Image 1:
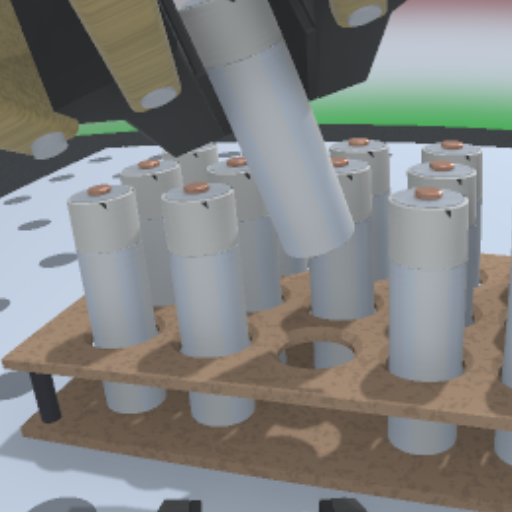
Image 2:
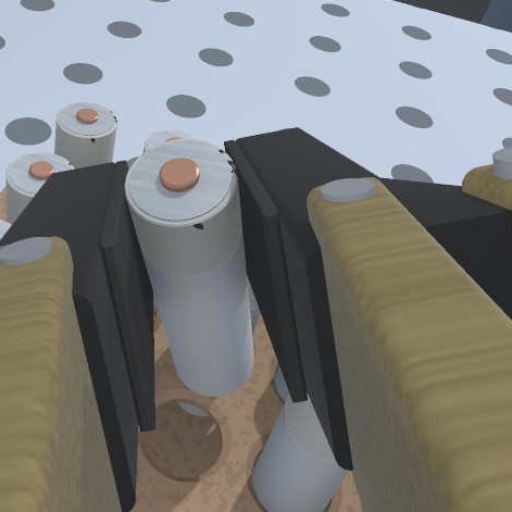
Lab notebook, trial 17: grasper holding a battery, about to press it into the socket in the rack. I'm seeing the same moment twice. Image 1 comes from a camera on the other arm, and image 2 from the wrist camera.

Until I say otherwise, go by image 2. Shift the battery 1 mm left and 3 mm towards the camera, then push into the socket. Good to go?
Not yet. Tilt the battery's upper end 13° right and 14° away from the camera, pivoting on its tip. Then make that move, and push it straight in.
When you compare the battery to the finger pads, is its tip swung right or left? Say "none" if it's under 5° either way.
none
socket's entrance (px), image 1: (316, 346)
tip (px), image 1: (319, 238)
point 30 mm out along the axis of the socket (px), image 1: (307, 201)
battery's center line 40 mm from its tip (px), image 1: (240, 44)
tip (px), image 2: (214, 357)
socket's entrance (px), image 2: (184, 432)
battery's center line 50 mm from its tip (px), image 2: (180, 178)
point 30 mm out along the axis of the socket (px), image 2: (213, 340)
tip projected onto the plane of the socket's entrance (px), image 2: (193, 422)
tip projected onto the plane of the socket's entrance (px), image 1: (324, 340)
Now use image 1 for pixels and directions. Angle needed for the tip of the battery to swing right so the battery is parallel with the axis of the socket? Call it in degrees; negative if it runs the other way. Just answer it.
-16
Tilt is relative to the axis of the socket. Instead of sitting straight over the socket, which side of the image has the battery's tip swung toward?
Right
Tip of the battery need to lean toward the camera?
Yes
